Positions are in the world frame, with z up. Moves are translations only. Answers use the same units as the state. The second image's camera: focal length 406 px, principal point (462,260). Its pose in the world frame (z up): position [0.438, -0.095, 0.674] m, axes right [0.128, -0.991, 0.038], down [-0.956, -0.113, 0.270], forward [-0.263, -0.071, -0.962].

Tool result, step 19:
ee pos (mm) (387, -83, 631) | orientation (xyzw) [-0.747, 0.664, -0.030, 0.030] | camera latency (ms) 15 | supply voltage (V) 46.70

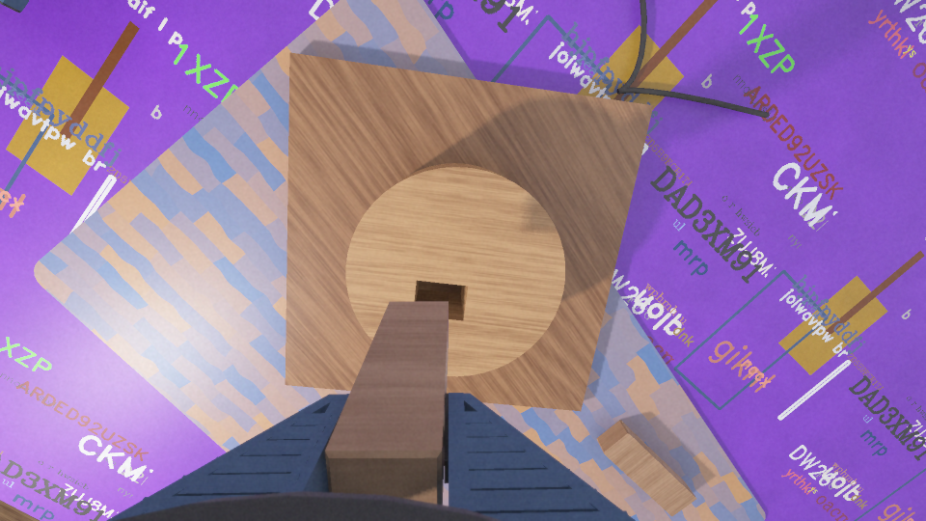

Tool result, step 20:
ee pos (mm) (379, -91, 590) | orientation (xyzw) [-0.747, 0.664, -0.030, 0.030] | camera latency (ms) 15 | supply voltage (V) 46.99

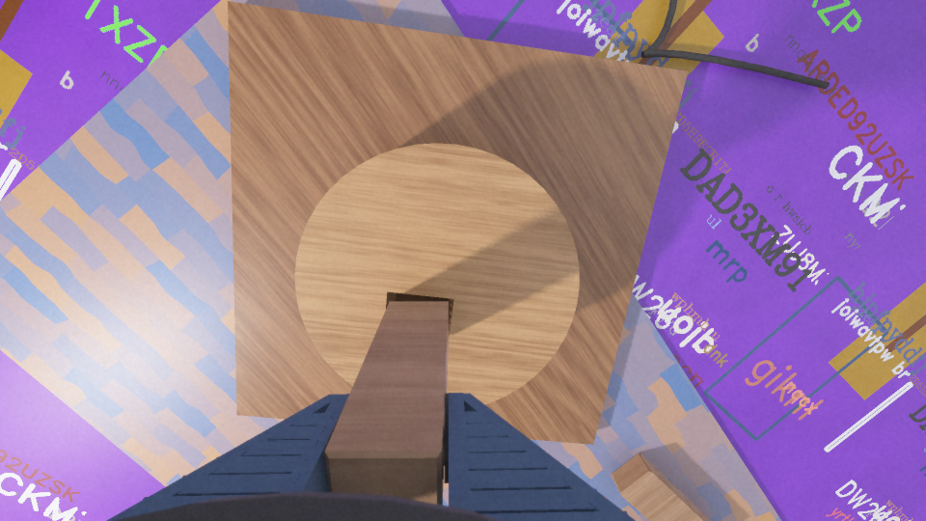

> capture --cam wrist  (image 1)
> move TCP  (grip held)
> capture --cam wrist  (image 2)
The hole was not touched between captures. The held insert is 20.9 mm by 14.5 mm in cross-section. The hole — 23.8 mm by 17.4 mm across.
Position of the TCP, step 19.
(387, -83, 631)

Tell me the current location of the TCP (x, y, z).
(379, -91, 590)

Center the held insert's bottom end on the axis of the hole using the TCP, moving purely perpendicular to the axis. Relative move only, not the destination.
(0, 1, 0)
